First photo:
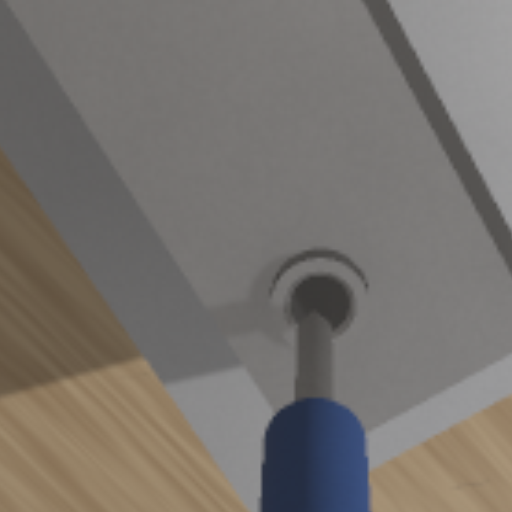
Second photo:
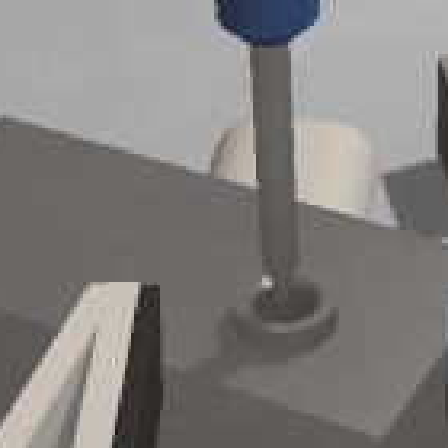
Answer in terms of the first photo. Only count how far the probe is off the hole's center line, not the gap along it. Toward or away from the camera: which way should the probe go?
Toward the camera

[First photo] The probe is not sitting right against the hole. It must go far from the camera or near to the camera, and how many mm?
Near to the camera, by 0.6 mm.

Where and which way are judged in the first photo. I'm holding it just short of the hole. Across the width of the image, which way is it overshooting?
To the left.
